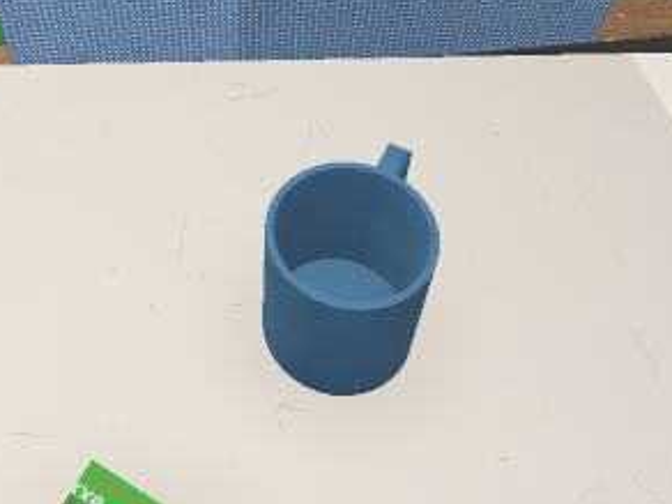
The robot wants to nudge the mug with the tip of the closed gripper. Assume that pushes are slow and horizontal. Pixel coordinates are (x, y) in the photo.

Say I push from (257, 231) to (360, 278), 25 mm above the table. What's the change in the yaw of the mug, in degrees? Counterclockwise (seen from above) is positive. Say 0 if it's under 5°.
-22
